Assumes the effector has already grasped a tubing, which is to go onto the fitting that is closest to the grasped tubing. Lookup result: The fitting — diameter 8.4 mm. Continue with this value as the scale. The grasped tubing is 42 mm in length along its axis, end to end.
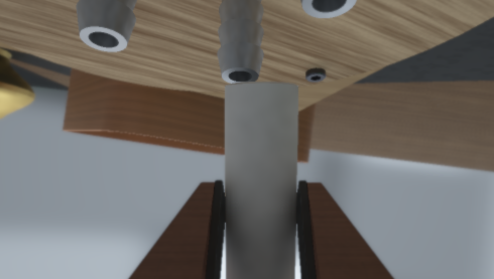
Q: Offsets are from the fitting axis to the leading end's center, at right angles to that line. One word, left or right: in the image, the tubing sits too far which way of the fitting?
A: right
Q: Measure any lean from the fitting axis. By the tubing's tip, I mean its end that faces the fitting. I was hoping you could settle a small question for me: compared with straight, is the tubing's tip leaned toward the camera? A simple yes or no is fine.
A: Yes
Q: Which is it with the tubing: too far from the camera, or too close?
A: Too close to the camera, 1.0 mm.
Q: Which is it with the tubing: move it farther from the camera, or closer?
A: Move it farther from the camera, 1.0 mm.
